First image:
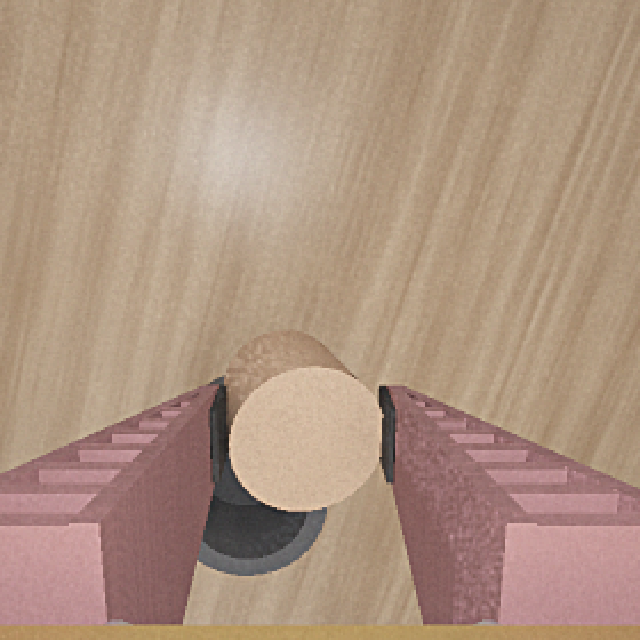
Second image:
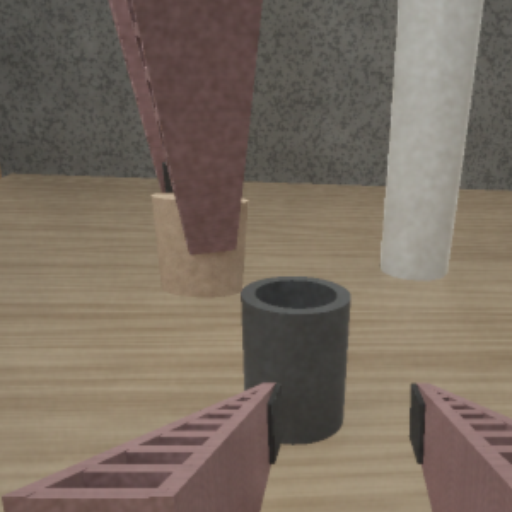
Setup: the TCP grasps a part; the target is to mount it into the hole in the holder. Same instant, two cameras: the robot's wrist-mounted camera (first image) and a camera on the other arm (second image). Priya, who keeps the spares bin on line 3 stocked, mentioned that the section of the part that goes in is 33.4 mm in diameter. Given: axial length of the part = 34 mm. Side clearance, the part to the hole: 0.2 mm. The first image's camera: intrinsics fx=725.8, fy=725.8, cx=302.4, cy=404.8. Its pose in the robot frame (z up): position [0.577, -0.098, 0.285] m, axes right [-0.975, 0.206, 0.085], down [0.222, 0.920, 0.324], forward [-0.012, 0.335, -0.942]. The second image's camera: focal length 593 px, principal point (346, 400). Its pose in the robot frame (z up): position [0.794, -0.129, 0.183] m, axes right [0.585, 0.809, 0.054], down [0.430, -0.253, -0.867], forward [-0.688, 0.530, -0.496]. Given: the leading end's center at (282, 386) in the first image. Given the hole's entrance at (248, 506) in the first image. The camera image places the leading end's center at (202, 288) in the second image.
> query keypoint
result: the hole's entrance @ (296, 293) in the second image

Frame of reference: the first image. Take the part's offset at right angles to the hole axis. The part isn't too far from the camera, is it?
No, it isn't.

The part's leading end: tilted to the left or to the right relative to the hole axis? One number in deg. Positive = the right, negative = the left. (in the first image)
-6

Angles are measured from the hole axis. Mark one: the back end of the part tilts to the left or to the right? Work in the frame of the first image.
right

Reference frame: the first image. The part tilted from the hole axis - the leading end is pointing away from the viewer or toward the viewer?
Toward

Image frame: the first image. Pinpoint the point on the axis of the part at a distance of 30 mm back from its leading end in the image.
(304, 433)

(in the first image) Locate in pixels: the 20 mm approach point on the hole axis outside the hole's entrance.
(249, 542)

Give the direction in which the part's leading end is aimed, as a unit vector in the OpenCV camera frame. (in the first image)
[-0.20, -0.38, 0.90]

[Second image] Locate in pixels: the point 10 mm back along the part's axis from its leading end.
(202, 263)

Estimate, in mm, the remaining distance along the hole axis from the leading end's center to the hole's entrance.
2.2 mm

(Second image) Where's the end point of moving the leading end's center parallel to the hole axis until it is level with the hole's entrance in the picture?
(203, 293)

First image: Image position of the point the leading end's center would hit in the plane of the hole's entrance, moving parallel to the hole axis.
(281, 384)

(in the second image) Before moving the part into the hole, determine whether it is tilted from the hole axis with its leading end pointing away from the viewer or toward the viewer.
Toward

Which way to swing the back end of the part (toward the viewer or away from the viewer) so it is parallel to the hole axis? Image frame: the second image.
Toward
